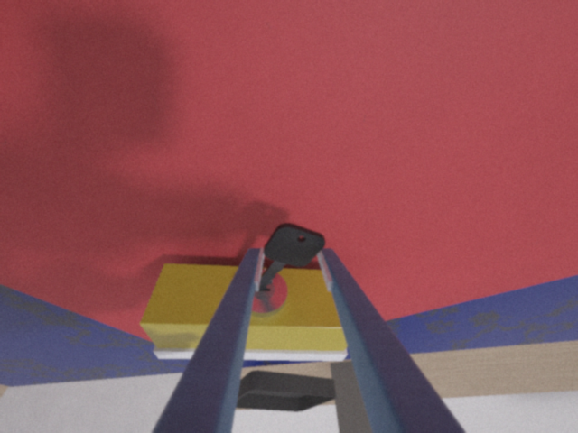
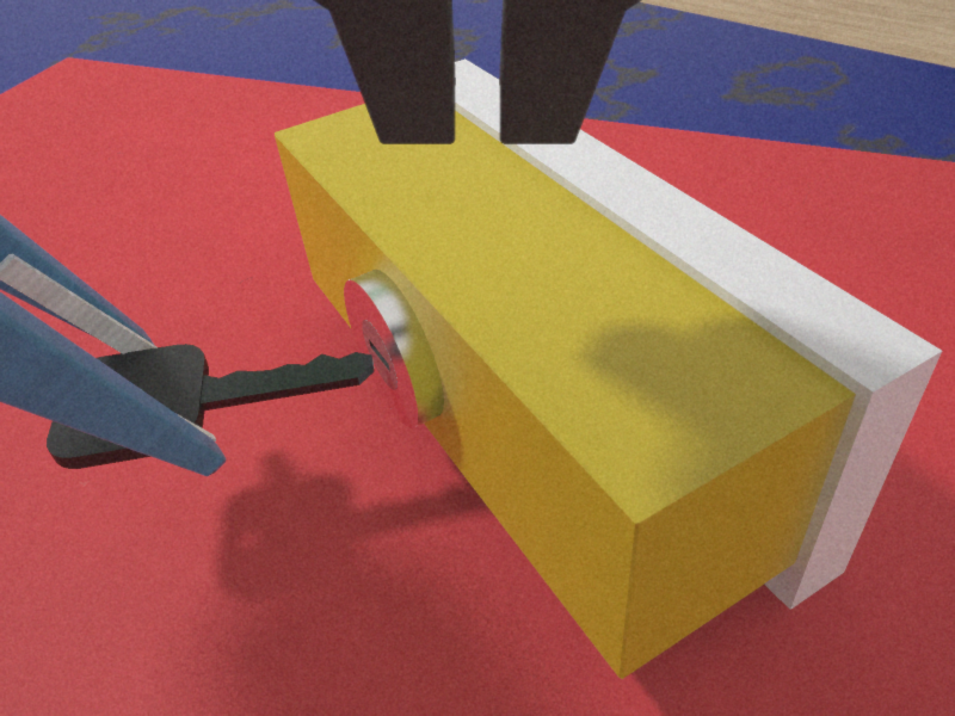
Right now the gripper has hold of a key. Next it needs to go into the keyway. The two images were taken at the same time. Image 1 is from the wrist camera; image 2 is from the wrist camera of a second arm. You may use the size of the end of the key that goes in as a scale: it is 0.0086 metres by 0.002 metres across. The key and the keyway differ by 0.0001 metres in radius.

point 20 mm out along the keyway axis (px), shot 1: (264, 270)
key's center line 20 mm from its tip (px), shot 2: (265, 380)
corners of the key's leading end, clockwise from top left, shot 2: (371, 354), (373, 362), (374, 371), (372, 363)
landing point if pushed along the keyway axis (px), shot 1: (260, 289)

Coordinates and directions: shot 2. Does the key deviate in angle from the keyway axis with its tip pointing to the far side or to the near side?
near side

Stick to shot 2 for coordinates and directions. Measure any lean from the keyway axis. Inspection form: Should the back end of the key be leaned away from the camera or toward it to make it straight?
The back end should be leaned 15° toward the camera.

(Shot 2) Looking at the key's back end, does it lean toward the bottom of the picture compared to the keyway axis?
no

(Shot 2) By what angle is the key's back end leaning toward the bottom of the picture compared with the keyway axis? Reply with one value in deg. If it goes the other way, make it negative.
-15
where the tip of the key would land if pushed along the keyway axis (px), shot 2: (383, 358)
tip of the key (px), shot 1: (260, 288)
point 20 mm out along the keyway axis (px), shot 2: (280, 398)

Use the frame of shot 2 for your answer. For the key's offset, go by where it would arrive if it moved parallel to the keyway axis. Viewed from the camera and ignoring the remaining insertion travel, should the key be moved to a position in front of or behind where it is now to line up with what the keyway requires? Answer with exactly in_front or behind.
behind

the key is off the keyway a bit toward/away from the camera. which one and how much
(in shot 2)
toward, 2 mm
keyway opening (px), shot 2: (379, 355)
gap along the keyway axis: 2 mm
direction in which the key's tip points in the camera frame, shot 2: [0.98, -0.16, 0.09]

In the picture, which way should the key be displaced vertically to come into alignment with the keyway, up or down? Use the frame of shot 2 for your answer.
Up
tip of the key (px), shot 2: (373, 363)
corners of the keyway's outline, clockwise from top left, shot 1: (256, 287), (270, 288), (270, 291), (256, 290)
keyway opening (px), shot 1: (263, 289)
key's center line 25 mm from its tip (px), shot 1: (277, 266)

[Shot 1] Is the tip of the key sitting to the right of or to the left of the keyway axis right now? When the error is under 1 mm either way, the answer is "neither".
left

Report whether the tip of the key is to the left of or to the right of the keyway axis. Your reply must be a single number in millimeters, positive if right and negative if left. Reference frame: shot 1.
-2
